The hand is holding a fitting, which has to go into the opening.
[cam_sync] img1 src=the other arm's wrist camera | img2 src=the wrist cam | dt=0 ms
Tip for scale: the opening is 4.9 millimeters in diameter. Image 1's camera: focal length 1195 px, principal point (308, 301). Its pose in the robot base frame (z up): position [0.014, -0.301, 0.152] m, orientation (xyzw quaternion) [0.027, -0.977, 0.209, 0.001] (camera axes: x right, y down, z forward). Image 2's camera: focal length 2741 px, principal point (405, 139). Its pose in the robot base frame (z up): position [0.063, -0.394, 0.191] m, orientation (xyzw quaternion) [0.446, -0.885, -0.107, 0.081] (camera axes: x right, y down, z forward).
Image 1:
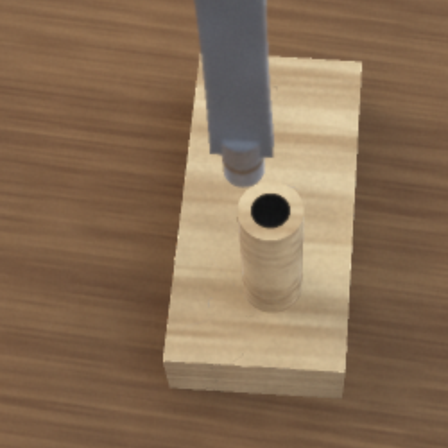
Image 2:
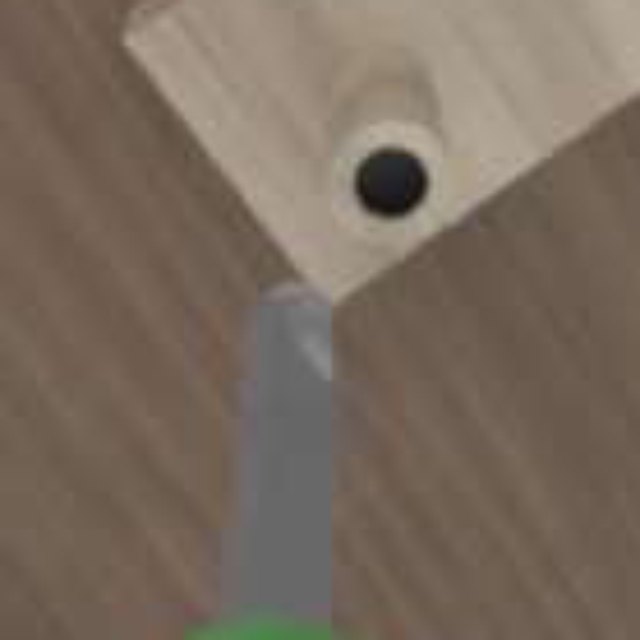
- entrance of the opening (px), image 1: (270, 210)
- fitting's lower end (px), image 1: (244, 170)
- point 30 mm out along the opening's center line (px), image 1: (266, 65)
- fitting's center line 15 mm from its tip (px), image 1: (238, 94)
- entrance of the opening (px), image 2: (391, 183)
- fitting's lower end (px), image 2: (296, 315)
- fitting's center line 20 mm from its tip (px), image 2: (287, 456)
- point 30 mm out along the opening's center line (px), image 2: (415, 340)
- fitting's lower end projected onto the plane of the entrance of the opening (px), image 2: (293, 214)
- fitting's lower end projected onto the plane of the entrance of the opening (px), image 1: (249, 255)

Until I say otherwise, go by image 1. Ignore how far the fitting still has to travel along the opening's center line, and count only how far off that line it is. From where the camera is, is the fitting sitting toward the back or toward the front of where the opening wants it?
front

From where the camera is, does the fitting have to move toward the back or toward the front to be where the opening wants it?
back

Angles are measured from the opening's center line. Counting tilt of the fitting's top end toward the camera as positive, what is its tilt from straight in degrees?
2°

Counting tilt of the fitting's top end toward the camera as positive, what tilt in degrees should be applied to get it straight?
-2°

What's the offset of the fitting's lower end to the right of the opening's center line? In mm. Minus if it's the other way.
-3

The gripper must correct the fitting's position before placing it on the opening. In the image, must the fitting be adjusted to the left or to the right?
To the right

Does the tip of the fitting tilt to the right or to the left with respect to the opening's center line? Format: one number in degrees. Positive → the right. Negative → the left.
0

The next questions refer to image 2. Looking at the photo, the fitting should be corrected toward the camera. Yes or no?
Yes

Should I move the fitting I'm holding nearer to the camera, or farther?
I should move it nearer.
